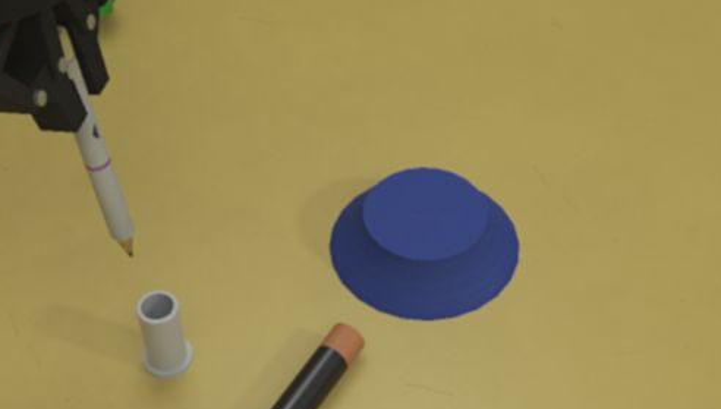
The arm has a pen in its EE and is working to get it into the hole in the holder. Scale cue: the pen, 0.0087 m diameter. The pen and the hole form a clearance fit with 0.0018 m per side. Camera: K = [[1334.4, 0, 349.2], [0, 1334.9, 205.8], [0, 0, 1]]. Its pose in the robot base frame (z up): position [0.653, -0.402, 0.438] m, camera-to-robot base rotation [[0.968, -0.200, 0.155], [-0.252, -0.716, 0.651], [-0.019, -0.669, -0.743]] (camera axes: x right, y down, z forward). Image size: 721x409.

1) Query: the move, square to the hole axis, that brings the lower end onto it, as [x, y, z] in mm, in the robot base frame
[5.4, -3.5, 0.0]
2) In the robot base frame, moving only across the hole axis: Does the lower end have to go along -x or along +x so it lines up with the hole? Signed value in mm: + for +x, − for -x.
5.4
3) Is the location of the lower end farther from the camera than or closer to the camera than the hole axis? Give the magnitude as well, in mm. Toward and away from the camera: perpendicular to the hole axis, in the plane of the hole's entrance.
farther, 3.6 mm
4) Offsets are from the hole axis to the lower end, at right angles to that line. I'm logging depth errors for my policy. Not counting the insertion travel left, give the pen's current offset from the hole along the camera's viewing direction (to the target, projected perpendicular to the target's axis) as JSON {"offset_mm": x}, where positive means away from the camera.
{"offset_mm": 3.6}
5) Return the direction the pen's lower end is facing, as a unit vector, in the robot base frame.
[0.09, -0.04, -1.00]
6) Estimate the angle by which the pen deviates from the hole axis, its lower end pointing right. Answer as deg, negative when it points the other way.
5
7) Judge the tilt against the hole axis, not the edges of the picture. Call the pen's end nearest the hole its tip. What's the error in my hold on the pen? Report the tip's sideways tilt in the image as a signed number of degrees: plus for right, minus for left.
5°
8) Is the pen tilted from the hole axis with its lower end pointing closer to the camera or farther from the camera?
closer
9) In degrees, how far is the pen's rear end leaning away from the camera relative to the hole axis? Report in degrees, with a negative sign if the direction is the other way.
2
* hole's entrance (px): [157, 306]
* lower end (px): [131, 256]
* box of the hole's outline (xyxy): [140, 293, 173, 319]
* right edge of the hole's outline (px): [173, 302]
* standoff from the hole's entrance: 26.7 mm
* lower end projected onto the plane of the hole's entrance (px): [141, 302]
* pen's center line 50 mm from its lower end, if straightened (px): [110, 159]
